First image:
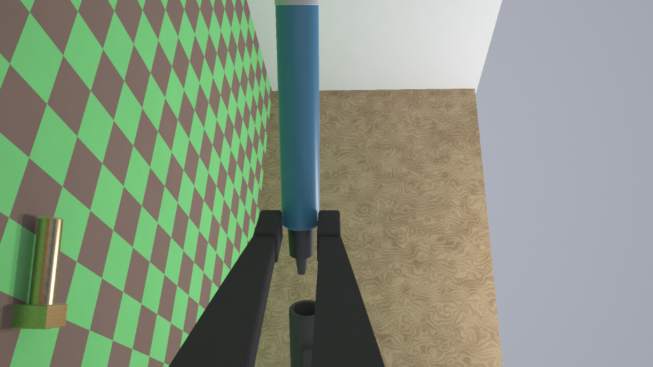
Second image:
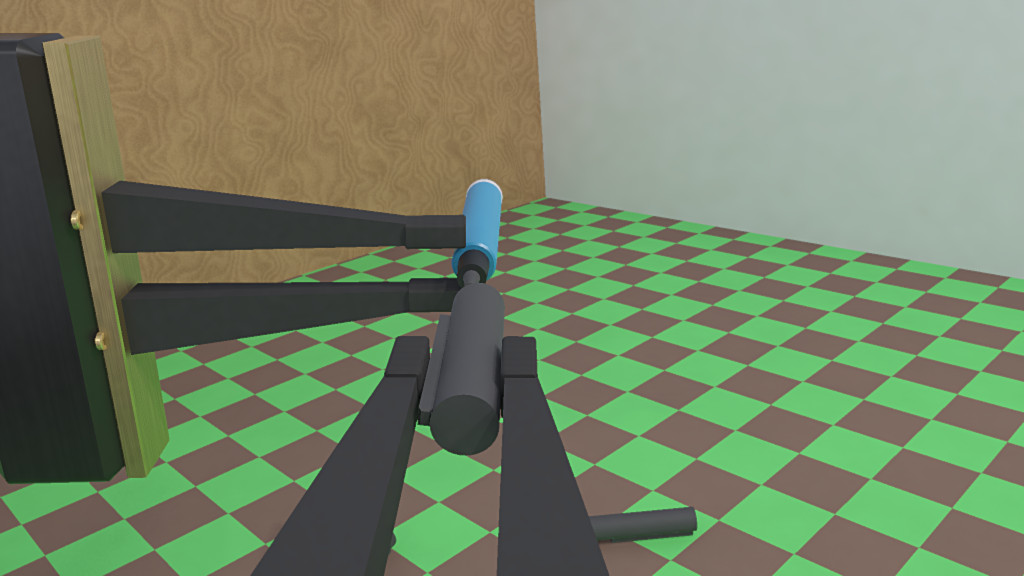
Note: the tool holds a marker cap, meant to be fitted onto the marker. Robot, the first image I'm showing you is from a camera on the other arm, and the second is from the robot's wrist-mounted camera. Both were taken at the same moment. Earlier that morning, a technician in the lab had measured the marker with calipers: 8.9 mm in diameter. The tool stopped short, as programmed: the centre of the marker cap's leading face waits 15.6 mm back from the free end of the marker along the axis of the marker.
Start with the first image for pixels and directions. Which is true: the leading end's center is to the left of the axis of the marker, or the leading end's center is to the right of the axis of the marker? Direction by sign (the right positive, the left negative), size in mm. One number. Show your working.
Leading end at [306, 308], marker at [301, 273]
Gap along the axis ≈ 15.6 mm
Pushed straight on, it lands at [305, 269]
Its miss has a component of 4.2 px to the right
Scale that way ≈ 2.94 px/mm
Offset = 4.2 / 2.94 = 1.4 mm
So: 1.4
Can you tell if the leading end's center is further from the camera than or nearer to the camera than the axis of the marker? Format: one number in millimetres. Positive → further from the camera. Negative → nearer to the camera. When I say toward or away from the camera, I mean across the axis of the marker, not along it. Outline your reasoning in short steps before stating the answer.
The first image: leading end at [306, 308], marker at [301, 273]
The second image: leading end at [478, 306], marker at [470, 287]
Let g be the gap along the axis, d the offset away from the first image's camera, and s the offset to the right in the first image
s ≈ 1.4 mm
In the first image it looks 12.4 mm out along the axis: 0.89 g - 0.46 d = 12.4
In the second image it looks 2.8 mm across the axis (right is positive): 1.0 d - 0.1 s = 2.8
Solving: g = 15.5 mm, d = 2.9 mm
So: 2.9
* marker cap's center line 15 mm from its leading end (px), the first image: [307, 345]
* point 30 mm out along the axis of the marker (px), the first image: [303, 348]
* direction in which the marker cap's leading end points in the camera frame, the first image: [-0.01, -0.95, -0.31]
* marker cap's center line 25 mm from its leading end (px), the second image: [473, 351]
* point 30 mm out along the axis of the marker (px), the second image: [462, 336]
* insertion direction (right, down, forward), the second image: [0.01, -0.37, 0.93]
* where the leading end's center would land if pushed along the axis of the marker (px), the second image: [481, 283]
